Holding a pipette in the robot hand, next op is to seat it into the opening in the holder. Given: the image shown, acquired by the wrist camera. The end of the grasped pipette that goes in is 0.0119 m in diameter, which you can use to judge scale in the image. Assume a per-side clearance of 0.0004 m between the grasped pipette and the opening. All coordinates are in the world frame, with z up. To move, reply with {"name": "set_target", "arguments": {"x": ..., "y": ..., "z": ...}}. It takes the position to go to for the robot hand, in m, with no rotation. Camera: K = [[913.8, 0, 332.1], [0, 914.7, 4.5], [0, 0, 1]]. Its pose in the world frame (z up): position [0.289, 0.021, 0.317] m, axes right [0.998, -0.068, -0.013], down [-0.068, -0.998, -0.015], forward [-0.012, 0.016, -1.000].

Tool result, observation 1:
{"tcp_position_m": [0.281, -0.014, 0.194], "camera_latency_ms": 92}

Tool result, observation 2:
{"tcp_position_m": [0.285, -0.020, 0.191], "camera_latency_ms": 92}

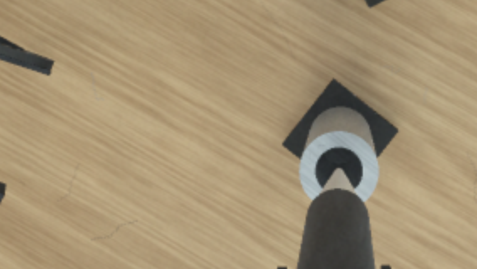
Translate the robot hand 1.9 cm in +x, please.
{"name": "set_target", "arguments": {"x": 0.304, "y": -0.020, "z": 0.191}}
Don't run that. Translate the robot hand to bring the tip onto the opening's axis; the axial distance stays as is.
{"name": "set_target", "arguments": {"x": 0.285, "y": -0.020, "z": 0.191}}
